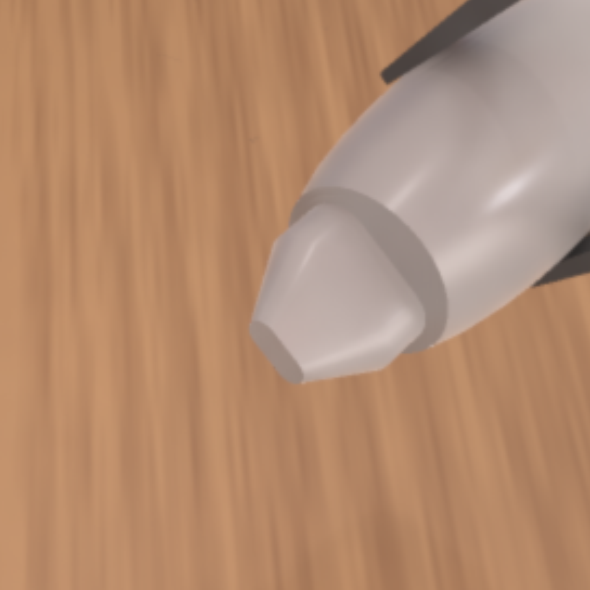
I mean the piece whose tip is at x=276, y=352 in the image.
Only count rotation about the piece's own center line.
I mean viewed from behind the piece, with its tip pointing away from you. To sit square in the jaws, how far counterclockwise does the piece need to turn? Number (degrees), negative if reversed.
+3
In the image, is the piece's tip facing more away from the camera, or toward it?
Toward
